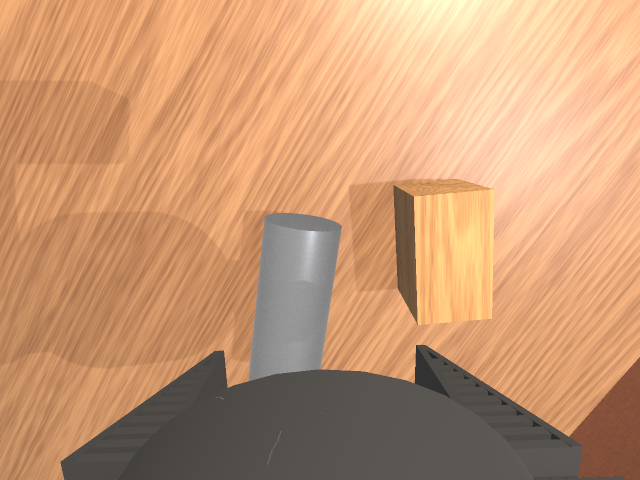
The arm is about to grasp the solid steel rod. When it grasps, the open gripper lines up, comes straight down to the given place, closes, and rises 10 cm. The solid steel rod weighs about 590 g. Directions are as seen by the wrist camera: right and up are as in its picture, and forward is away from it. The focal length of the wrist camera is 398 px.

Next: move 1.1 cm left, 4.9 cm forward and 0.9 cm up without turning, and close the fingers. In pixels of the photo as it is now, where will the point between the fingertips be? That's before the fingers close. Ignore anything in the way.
(295, 310)

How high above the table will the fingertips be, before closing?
3.2 cm

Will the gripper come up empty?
Yes.

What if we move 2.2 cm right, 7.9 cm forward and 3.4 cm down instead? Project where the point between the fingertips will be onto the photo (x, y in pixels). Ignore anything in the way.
(363, 385)

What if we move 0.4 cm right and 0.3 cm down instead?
(333, 378)

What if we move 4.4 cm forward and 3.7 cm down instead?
(320, 422)

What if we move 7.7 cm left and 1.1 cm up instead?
(73, 334)
